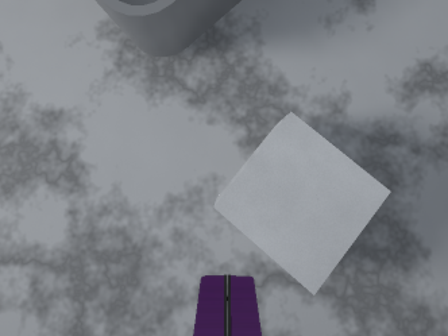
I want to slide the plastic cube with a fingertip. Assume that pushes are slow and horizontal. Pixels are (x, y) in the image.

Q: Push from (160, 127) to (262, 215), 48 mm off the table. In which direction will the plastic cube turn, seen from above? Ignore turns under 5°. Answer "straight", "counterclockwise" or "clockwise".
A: counterclockwise
